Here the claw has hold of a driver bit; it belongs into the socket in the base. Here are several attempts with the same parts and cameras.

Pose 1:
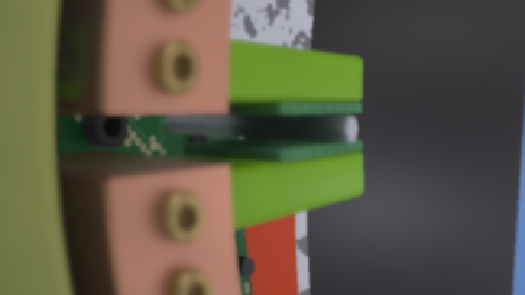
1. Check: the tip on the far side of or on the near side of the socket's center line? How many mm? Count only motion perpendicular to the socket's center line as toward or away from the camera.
3 mm to the far side

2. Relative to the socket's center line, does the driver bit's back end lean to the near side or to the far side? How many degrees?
9° to the far side
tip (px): (171, 121)

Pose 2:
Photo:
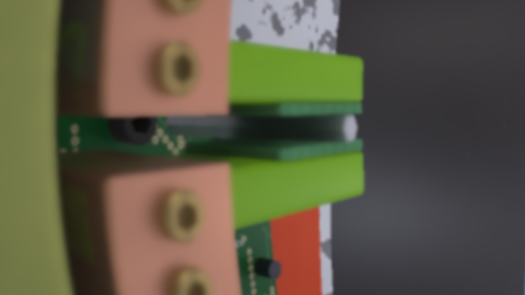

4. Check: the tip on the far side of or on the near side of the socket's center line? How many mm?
1 mm to the far side

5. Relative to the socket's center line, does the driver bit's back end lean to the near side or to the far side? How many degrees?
8° to the far side
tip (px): (172, 123)

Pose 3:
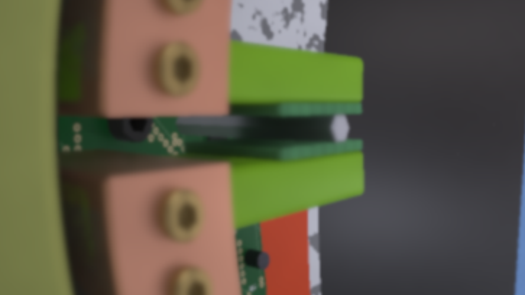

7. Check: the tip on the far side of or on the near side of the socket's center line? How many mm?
0 mm

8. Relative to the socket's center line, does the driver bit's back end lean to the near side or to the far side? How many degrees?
0°
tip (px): (183, 123)

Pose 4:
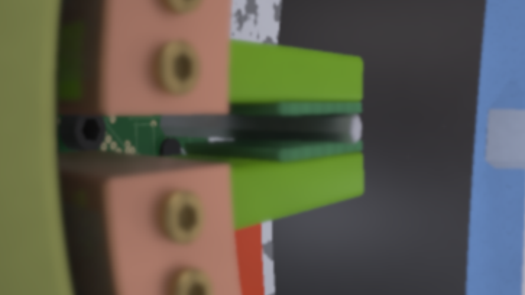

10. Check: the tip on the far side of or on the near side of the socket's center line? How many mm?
2 mm to the far side

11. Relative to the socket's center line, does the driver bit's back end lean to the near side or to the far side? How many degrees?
7° to the far side
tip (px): (166, 122)

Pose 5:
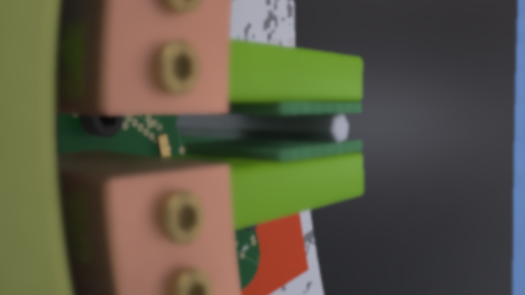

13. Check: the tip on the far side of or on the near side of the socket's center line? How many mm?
5 mm to the far side

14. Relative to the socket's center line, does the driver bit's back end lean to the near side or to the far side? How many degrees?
0°
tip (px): (183, 123)

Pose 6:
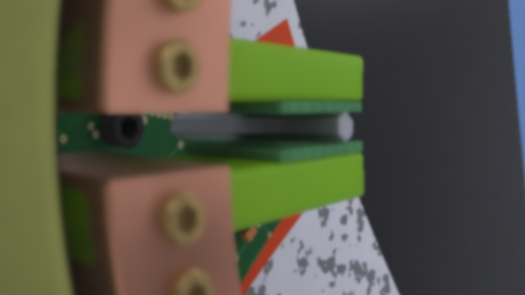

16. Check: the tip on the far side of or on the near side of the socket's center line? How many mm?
1 mm to the near side

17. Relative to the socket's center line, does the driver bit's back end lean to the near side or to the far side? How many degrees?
3° to the far side
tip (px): (177, 125)

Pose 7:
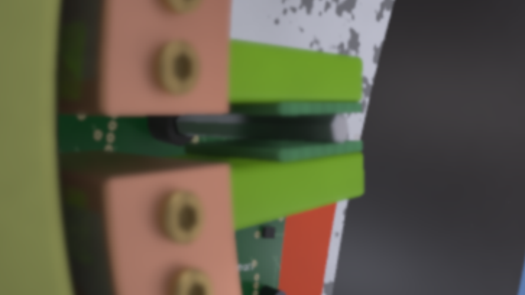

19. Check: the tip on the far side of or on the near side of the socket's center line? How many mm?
0 mm
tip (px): (183, 123)
